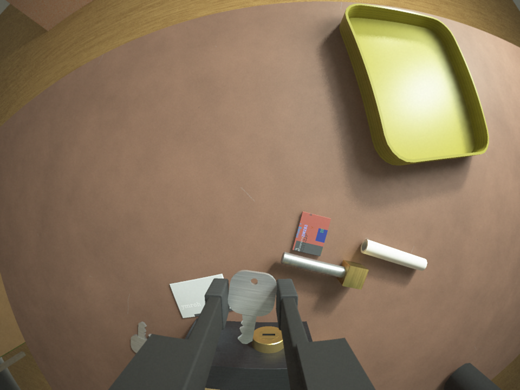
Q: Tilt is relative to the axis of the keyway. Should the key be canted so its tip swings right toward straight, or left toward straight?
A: Right
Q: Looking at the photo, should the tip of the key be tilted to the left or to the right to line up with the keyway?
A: To the right.
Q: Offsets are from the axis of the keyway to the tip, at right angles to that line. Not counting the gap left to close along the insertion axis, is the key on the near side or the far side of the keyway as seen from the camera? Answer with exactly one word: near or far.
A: near
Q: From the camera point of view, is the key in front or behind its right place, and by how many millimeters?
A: In front, 29 mm
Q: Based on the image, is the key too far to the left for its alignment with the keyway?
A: Yes
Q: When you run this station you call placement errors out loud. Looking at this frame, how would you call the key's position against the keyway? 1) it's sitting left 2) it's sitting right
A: 1
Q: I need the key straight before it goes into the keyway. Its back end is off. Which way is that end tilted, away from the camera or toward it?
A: Away from the camera.
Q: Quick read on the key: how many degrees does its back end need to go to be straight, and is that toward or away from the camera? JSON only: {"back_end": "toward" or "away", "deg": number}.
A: {"back_end": "toward", "deg": 4}
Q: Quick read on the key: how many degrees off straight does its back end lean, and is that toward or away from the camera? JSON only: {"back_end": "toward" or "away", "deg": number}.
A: {"back_end": "away", "deg": 4}
